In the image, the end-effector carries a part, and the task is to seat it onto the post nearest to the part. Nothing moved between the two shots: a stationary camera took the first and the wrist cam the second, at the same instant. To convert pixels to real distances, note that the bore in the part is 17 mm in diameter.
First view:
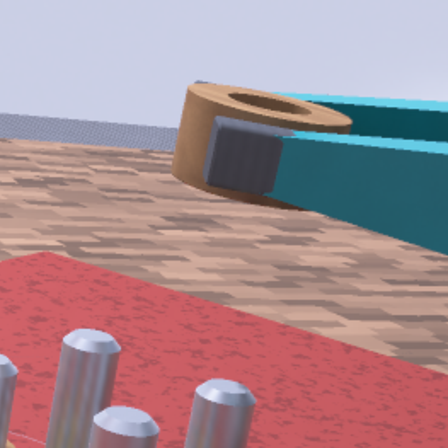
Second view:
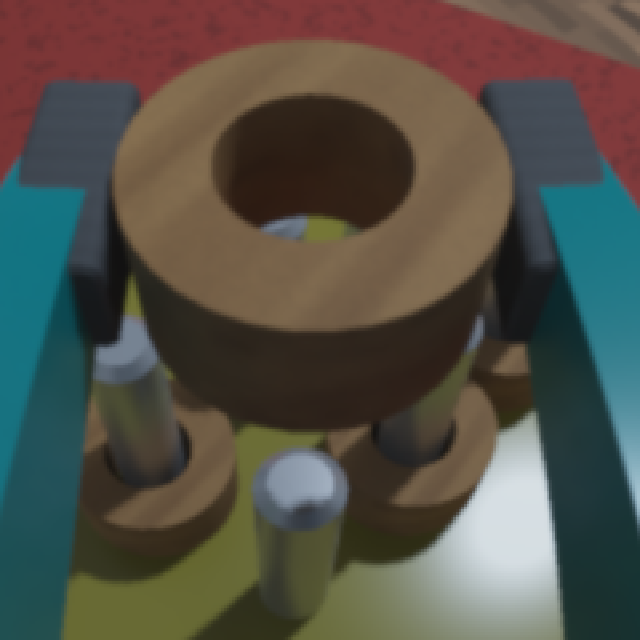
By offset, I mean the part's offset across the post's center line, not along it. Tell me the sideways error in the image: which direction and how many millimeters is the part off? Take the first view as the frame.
Left, 3.4 mm
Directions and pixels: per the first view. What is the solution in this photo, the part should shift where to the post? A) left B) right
B
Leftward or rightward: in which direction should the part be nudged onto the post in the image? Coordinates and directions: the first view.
Rightward
